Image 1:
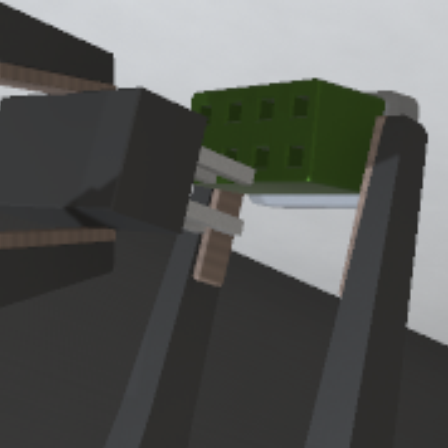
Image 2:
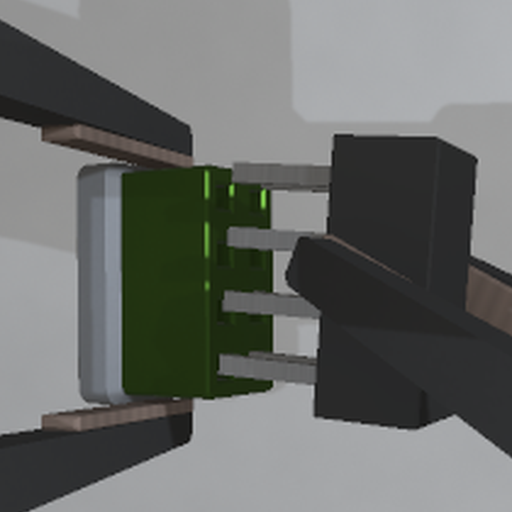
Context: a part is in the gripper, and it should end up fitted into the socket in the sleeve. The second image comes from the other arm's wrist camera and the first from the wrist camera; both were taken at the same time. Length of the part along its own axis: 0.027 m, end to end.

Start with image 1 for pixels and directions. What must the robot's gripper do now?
Swing the part's rear end 9 degrees down in the image and 4 degrees away from the camera, pivoting on its leading end. Shift the part 0.0124 m up in the image. Then guide it straight in.

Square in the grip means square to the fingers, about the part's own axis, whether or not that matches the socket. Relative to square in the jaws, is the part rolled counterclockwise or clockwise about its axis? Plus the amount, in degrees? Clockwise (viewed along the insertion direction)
1 degree clockwise

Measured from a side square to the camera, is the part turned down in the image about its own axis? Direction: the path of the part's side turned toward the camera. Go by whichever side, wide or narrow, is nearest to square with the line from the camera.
No

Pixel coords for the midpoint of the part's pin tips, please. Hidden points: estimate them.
[189, 200]

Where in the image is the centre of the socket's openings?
[246, 133]

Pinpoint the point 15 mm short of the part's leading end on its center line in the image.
[117, 173]

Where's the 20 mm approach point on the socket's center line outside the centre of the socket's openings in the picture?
[147, 110]

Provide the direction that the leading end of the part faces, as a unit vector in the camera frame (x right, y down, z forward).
[0.64, 0.27, 0.72]

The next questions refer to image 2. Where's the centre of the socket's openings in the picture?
[242, 283]

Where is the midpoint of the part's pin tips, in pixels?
[245, 269]

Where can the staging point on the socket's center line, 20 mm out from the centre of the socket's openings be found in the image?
[364, 281]

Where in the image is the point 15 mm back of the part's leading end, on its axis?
[353, 278]

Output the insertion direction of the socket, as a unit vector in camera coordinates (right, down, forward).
[-0.88, 0.00, 0.48]

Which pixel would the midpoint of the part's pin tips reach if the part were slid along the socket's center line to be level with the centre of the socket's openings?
[188, 271]

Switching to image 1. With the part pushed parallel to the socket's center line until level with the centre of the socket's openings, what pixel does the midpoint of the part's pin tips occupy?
[232, 207]

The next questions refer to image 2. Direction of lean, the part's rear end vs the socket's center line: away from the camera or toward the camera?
Away

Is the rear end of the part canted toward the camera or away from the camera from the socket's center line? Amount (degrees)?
8 degrees away
